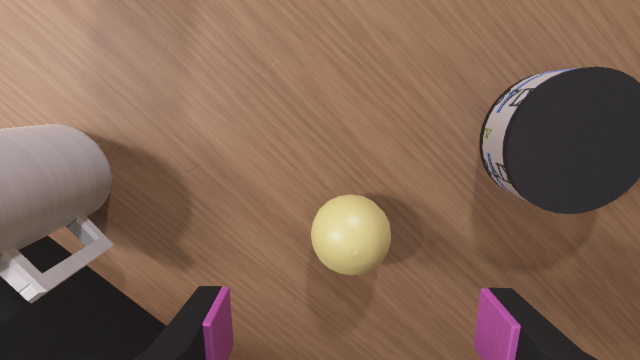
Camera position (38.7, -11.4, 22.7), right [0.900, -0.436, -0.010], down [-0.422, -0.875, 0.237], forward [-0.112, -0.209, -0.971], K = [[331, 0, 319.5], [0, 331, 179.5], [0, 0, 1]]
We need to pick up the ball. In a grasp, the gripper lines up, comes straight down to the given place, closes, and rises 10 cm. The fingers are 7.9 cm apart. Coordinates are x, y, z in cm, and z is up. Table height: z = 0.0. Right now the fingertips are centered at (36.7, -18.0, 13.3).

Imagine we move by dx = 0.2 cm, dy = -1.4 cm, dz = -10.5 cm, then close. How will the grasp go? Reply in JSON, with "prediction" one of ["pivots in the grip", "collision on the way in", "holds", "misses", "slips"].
{"prediction": "holds"}

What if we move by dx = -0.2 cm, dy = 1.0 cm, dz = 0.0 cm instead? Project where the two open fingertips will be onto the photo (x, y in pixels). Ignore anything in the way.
(210, 294) and (459, 296)

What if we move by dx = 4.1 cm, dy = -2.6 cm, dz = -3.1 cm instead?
(367, 280) and (558, 281)
